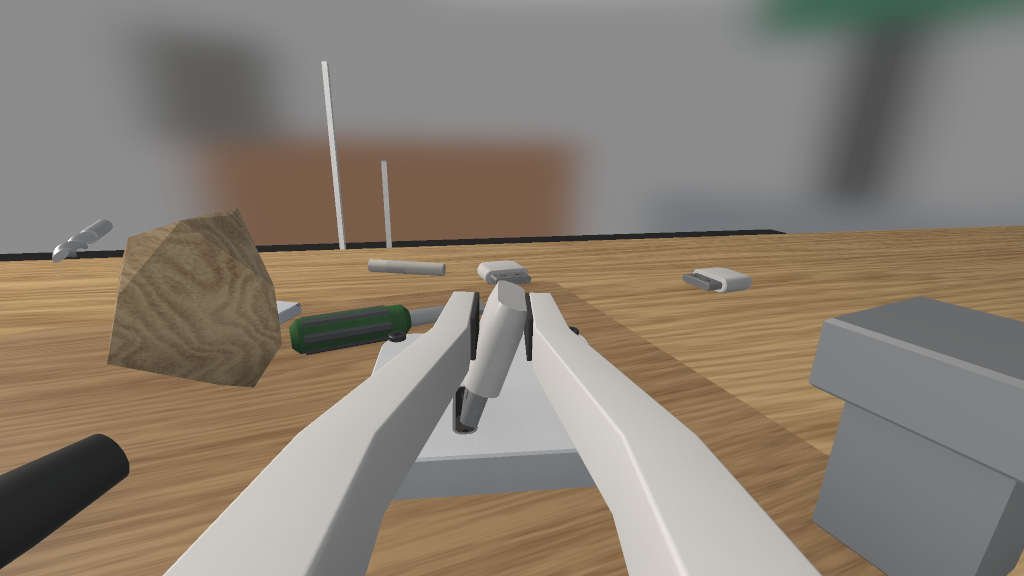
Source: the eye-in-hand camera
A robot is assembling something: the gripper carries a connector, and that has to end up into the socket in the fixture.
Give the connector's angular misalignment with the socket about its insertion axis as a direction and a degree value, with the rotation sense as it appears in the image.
clockwise 6 deg
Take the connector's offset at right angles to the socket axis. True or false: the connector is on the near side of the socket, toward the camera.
True
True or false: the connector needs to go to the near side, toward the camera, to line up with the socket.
False
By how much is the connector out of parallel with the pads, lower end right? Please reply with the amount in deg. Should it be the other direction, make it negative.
-19
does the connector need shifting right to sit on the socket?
no
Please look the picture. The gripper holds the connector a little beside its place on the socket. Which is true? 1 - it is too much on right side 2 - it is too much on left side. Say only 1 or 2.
1
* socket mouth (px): x=464, y=407
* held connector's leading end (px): x=471, y=403
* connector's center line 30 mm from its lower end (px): x=505, y=310
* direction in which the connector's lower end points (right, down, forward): [-0.34, 0.91, 0.25]
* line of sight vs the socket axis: 57 degrees
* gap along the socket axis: 4.6 mm
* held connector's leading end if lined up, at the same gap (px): x=464, y=394
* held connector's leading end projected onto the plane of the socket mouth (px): x=471, y=417
